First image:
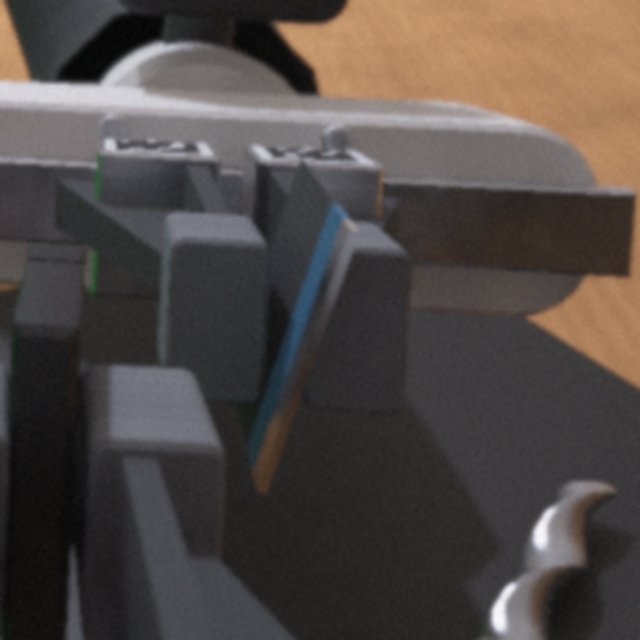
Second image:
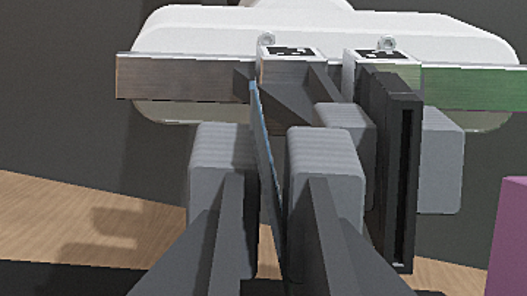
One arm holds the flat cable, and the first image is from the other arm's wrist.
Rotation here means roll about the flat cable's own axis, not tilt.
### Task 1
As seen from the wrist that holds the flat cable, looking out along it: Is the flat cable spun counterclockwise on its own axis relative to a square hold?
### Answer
Yes
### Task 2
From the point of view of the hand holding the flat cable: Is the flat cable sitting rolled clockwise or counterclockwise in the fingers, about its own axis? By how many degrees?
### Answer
Counterclockwise, 14 deg
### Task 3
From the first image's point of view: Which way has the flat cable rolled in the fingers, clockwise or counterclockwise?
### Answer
Clockwise
